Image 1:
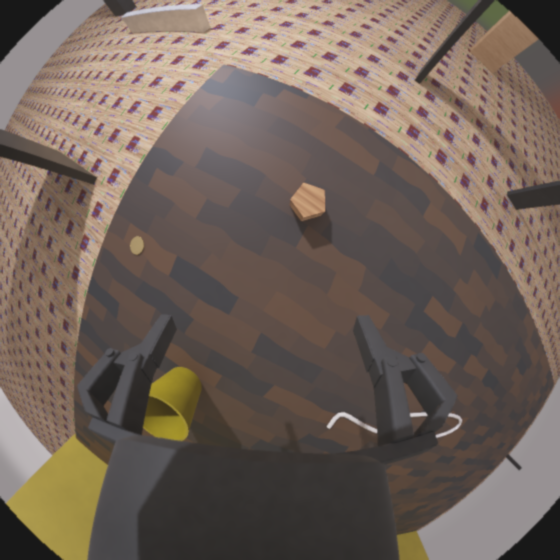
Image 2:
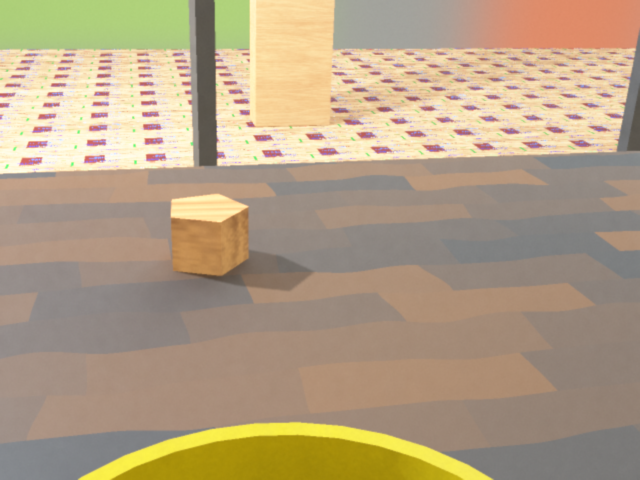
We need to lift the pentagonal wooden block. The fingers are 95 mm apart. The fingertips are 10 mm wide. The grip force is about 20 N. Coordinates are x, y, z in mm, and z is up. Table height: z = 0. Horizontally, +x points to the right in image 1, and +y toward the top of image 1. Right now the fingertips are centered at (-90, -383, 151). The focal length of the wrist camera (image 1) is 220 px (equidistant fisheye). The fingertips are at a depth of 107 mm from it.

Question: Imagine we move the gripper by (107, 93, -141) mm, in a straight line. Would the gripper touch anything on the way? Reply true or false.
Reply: true
